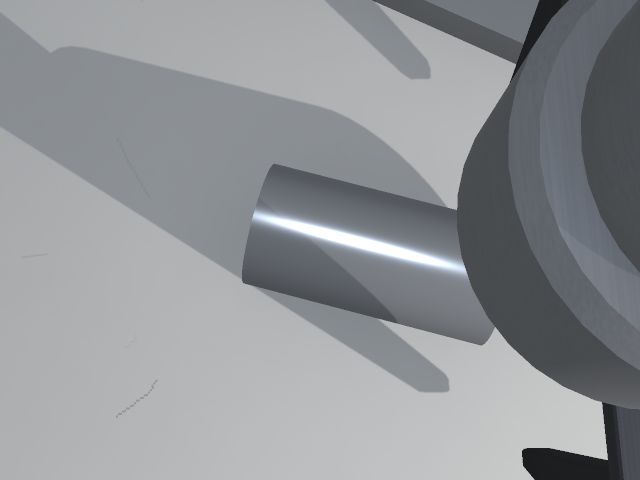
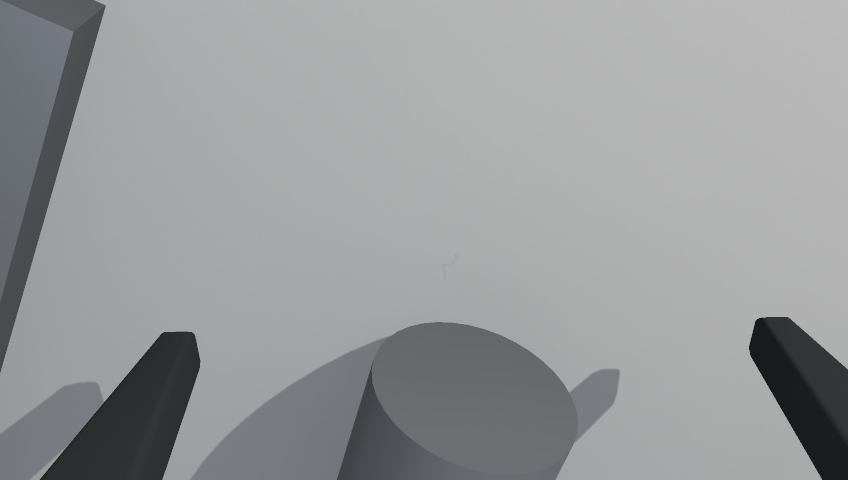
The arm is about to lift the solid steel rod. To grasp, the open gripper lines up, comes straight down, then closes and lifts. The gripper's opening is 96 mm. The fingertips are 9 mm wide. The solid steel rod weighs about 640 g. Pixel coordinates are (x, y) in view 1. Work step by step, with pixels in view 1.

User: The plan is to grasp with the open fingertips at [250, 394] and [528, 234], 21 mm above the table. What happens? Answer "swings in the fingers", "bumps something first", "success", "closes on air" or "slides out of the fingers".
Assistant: Way in: clear.
The fingers overlap it by 17 mm from their tips.
They meet a corner or a slope.
That's too steep for friction to hold.
Answer: slides out of the fingers
